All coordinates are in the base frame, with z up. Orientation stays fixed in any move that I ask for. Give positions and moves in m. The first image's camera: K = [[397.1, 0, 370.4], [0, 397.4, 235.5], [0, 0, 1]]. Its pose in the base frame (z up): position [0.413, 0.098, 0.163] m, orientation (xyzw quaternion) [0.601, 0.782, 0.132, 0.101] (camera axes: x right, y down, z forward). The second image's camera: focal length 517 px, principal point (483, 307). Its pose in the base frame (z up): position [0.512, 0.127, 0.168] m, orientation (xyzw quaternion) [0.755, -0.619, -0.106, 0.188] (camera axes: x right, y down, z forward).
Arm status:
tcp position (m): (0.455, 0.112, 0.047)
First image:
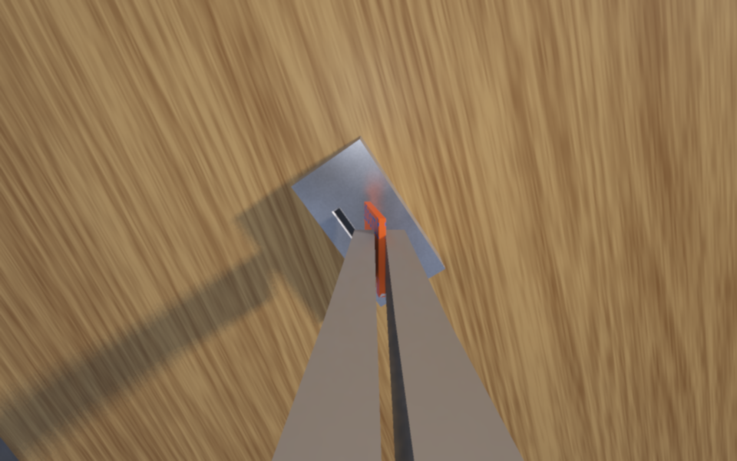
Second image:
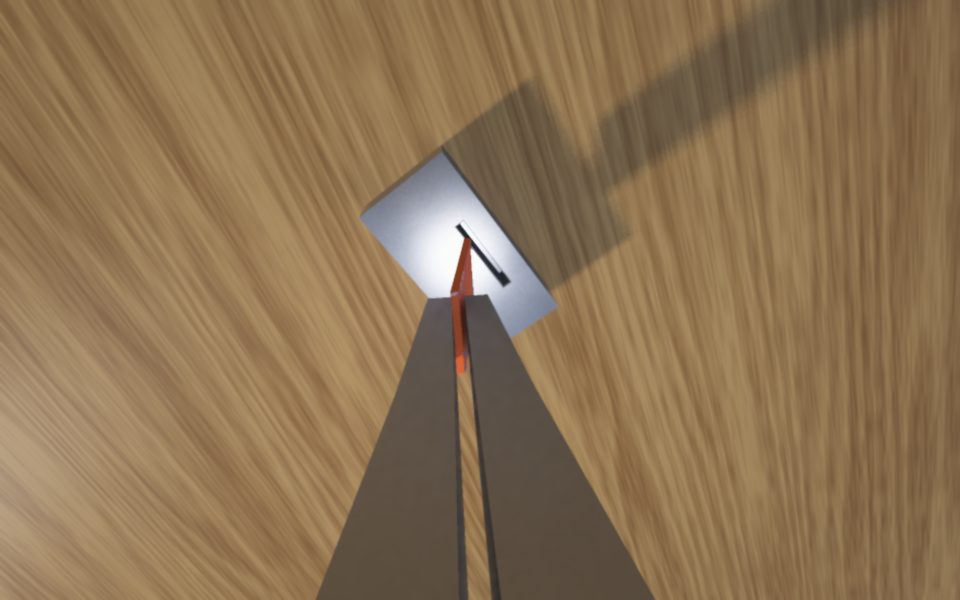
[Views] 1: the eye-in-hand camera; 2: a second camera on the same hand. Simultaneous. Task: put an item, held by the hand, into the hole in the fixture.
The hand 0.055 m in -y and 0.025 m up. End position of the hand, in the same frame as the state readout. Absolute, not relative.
(0.455, 0.057, 0.072)
